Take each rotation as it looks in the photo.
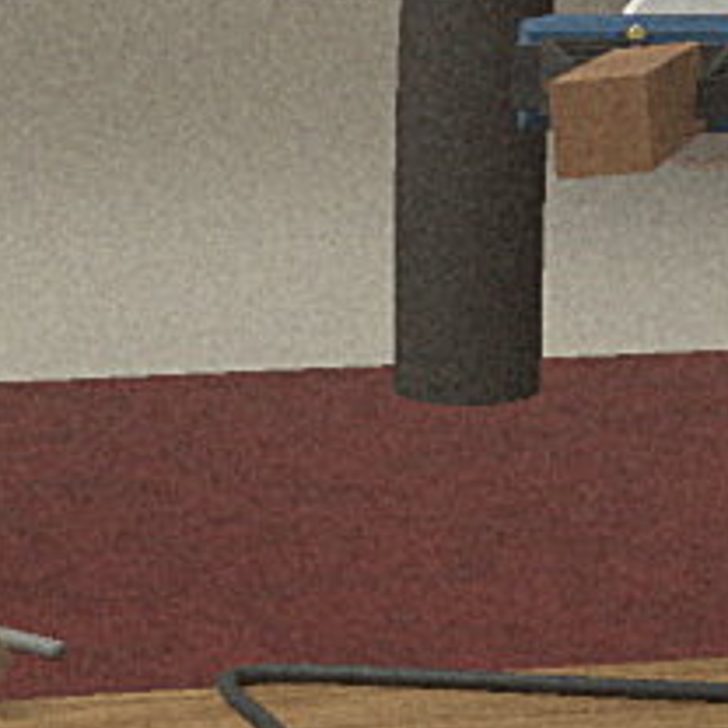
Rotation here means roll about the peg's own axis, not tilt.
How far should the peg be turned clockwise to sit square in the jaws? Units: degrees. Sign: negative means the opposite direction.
5.7
